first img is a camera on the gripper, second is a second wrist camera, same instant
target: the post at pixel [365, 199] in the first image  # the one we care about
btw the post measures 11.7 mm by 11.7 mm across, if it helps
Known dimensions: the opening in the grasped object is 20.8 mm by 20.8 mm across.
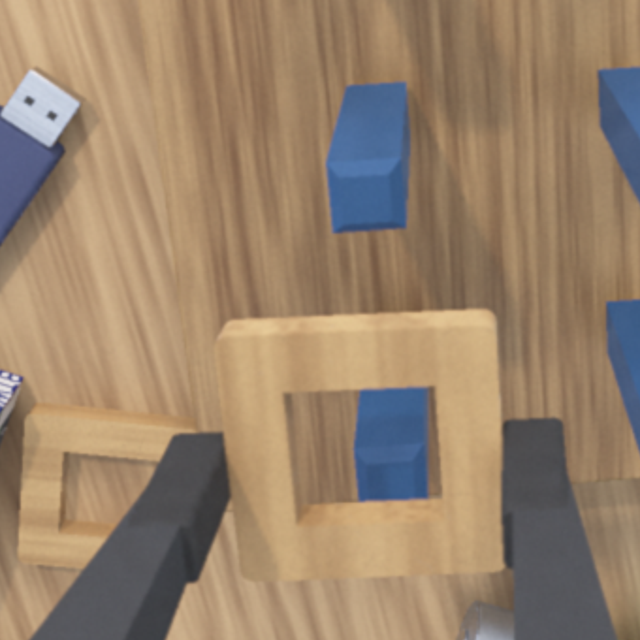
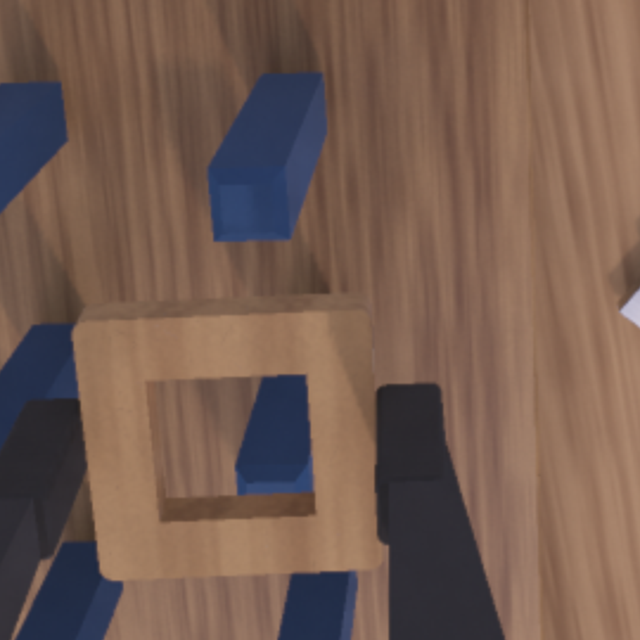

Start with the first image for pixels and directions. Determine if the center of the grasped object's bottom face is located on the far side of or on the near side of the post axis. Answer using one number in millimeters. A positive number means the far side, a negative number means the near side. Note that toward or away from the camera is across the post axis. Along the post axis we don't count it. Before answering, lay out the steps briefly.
The first image: leading end at [369, 437], post at [365, 199]
The second image: leading end at [236, 426], post at [272, 504]
Let g be the gap along the axis, d the offset away from the first image's camera, and s the offset to the right in the first image
s ≈ 4.4 mm
In the first image it looks 33.4 mm out along the axis: 0.31 g + 0.95 d - 0.03 s = 33.4
In the second image it looks -8.6 mm out along the axis: 0.55 g - 0.83 d + 0.09 s = -8.6
Solving: g = 24.7 mm, d = 27.2 mm
Answer: 27.2
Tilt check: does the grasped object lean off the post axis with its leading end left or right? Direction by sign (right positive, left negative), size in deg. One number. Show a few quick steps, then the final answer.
Leading end at [369, 437]
10 mm back along its center line: [361, 472]
If it were straight, that would be at [366, 472]
The difference has a component of 4.5 px left
At about 7.44 px/mm, that's 4.5 / 7.44 = 0.6 mm
Its tail end leans asin(0.6 / 10) = 3° that way, so its leading end points right
Answer: 3
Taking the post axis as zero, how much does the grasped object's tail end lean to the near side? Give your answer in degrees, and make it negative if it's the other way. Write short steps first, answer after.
If it were straight, the grasped object would be seen about 28° from end-on
It's seen about 29° from end-on
Its tail end leans 29 - 28 = 1° to the far side, so its leading end points to the near side
Answer: -1
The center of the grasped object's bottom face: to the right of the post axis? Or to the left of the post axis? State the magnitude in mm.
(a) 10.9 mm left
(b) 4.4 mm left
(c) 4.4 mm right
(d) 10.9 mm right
c
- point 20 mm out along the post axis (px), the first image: [359, 242]
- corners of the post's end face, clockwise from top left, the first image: [338, 177], [388, 174], [392, 221], [343, 224]
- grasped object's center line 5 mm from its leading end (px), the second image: [232, 445]
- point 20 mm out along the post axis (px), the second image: [253, 581]
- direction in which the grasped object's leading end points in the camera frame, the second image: [-0.01, -0.28, 0.96]
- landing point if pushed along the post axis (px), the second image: [263, 344]
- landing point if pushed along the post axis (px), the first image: [375, 362]
